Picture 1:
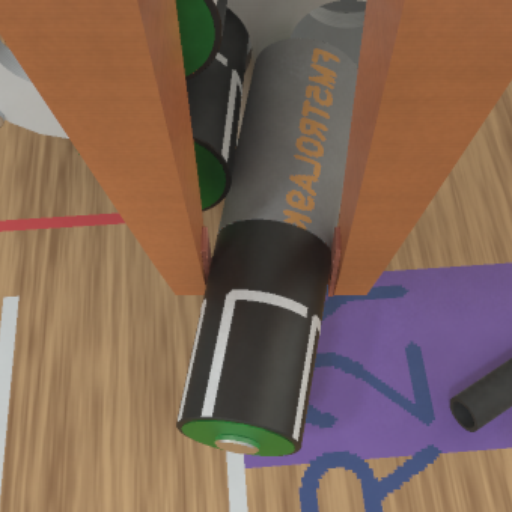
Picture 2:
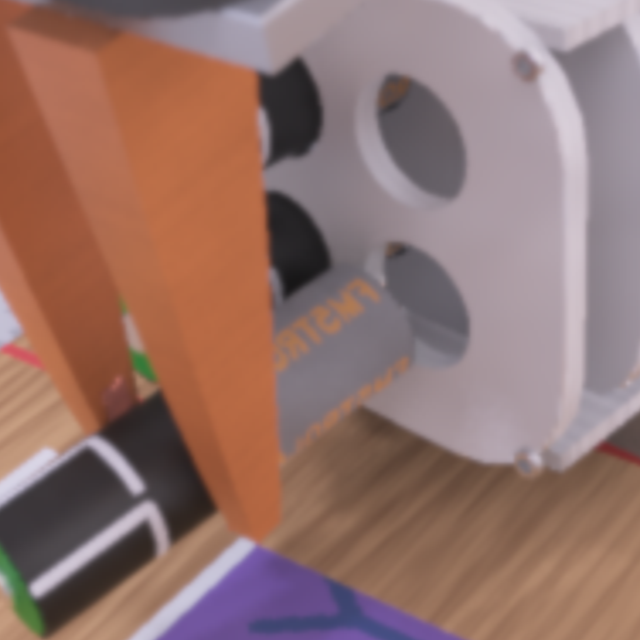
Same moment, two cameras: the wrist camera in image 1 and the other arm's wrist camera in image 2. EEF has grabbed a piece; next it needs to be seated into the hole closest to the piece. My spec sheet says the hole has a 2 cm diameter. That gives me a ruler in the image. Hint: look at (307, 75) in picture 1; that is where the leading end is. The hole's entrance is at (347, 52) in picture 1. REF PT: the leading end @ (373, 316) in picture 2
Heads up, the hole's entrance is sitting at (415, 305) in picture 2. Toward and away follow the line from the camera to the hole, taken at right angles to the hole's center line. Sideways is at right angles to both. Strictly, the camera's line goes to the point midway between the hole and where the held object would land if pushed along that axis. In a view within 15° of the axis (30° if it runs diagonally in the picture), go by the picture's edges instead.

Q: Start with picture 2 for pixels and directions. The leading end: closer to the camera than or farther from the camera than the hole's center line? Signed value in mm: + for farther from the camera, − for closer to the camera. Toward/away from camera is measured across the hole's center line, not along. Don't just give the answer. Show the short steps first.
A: Picture 2: leading end at (373, 316), hole at (415, 305)
Picture 1: leading end at (307, 75), hole at (347, 52)
Let g be the gap along the axis, d the offset away from picture 2's camera, and s the offset downward in picture 2
s ≈ -2.0 mm
In picture 2 it looks 5.9 mm out along the axis: 0.77 g + 0.64 d = 5.9
In picture 1 it looks -6.7 mm across the axis (right is positive): -0.77 d + 0.64 s = -6.7
Solving: g = 1.8 mm, d = 7.0 mm
Final answer: 7.0

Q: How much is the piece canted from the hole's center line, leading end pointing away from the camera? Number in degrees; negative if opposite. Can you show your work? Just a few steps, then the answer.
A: If it were straight, the piece would be seen about 52° from end-on
It's seen about 64° from end-on
Its tail end leans 64 - 52 = 12° farther from the camera, so its leading end points closer to the camera
Final answer: -12

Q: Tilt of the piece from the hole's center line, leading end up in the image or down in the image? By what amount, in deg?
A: 3° up
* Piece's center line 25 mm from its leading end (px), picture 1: (283, 200)
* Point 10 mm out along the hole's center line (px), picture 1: (346, 94)
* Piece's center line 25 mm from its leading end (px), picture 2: (242, 410)
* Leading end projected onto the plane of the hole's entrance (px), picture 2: (381, 310)
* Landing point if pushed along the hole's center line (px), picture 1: (307, 68)

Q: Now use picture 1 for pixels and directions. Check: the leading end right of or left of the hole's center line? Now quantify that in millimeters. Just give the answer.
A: 6.6 mm left
